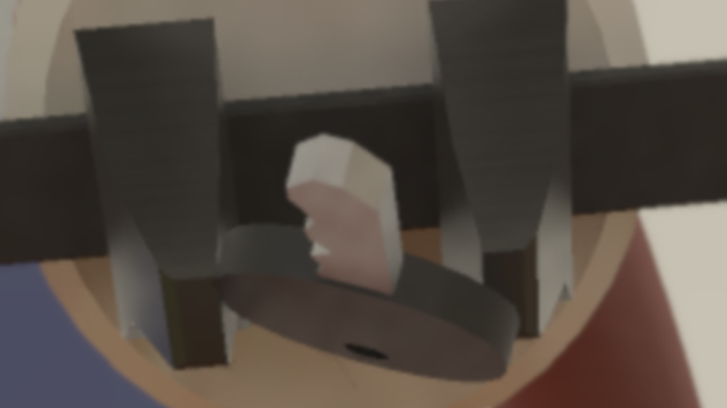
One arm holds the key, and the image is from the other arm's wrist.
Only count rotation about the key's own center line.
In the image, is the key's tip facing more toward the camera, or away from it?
Toward
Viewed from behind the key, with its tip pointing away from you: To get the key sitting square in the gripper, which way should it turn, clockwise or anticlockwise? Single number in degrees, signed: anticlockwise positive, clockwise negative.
-20
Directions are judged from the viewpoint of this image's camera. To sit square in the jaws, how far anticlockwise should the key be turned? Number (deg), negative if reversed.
+20
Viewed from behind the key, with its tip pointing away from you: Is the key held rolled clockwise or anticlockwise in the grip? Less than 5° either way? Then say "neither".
Anticlockwise
